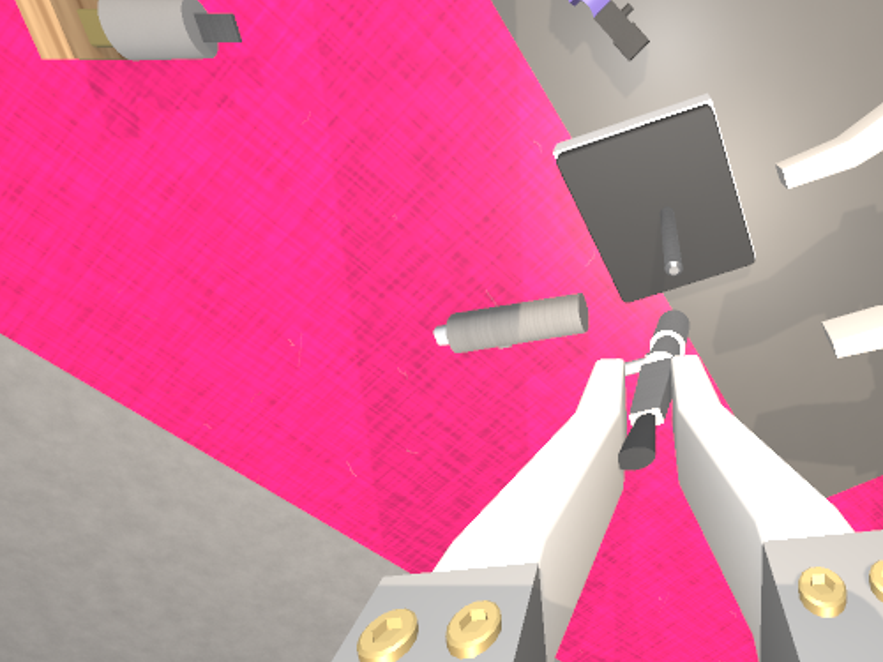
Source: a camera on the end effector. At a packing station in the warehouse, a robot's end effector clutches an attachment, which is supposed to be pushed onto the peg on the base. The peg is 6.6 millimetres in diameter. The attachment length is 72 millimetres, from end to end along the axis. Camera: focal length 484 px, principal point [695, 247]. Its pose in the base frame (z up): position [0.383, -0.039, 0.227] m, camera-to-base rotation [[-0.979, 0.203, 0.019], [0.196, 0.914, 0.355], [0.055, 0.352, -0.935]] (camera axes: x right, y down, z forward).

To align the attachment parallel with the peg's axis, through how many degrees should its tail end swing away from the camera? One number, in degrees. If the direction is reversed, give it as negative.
18

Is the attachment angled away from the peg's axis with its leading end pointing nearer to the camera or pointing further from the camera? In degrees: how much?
18° further

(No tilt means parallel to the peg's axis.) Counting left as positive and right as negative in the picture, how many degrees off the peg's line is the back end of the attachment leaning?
8°

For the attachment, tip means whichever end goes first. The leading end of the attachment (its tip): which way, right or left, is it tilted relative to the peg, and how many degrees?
Right, 8°

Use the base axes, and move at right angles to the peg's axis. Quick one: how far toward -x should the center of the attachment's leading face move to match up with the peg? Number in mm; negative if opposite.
3.3

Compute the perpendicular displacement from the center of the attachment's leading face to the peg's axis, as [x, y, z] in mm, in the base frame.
[-3.3, -8.7, 1.4]

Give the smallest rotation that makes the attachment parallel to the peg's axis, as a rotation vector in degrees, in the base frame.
[-19, -6, 1]

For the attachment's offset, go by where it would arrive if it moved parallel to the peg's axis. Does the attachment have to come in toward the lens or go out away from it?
in

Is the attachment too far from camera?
Yes

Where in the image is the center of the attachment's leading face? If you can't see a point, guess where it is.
[674, 324]

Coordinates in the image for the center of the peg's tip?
[674, 270]

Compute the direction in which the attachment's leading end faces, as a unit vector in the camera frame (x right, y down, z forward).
[0.07, -0.22, 0.97]

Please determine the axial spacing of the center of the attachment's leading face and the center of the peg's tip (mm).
19.7

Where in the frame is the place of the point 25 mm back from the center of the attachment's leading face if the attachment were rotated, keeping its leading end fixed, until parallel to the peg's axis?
[679, 377]

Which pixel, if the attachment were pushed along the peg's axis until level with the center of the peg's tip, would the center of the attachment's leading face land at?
[670, 291]

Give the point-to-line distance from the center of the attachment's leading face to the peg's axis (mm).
9.4
